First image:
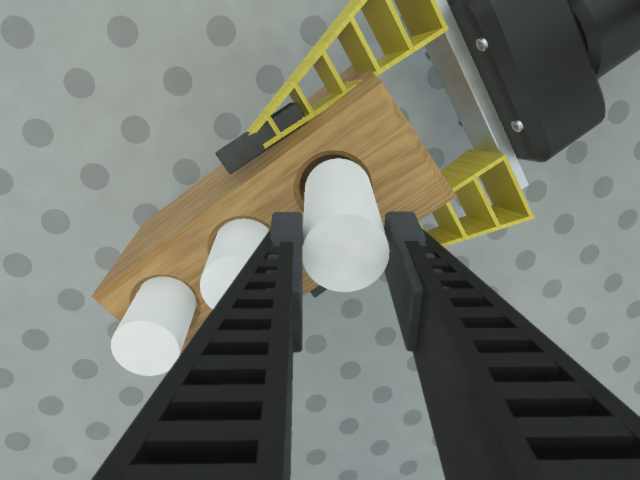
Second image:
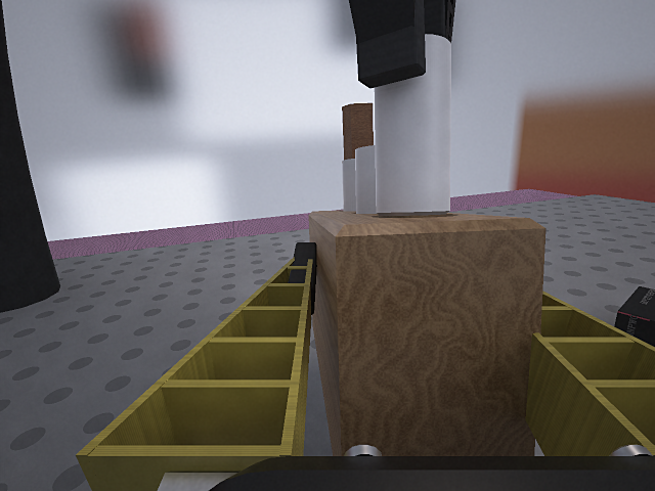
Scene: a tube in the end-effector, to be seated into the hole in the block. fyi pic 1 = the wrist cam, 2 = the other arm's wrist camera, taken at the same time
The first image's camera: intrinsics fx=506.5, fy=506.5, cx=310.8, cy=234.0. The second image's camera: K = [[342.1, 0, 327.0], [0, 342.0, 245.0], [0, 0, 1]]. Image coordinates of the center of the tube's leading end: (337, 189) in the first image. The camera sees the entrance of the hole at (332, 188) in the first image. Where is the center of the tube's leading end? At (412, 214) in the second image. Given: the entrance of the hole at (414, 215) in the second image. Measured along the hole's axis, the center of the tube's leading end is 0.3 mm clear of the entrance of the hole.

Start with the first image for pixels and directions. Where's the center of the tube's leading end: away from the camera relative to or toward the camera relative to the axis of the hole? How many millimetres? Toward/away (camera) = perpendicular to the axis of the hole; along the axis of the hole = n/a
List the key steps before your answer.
The first image: tip at (337, 189), hole at (332, 188)
The second image: tip at (412, 214), hole at (414, 215)
Let g be the gap along the axis, d the offset away from the first image's camera, and s the offset to the right in the first image
s ≈ 1.6 mm
In the first image it looks 0.5 mm out along the axis: 0.34 g + 0.94 d - 0.01 s = 0.5
In the second image it looks 0.3 mm out along the axis: 1.0 g + 0.01 d - 0.05 s = 0.3
Solving: g = 0.4 mm, d = 0.4 mm
=> Away, 0.4 mm
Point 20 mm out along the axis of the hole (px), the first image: (336, 210)
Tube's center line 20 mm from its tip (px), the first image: (340, 212)
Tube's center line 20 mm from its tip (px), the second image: (411, 149)
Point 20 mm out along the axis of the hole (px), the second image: (414, 150)
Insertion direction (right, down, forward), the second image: [0.03, 0.99, 0.13]
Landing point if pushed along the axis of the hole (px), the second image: (412, 215)
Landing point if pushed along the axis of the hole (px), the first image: (337, 189)
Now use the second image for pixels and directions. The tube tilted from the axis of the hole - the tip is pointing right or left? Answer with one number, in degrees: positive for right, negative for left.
0
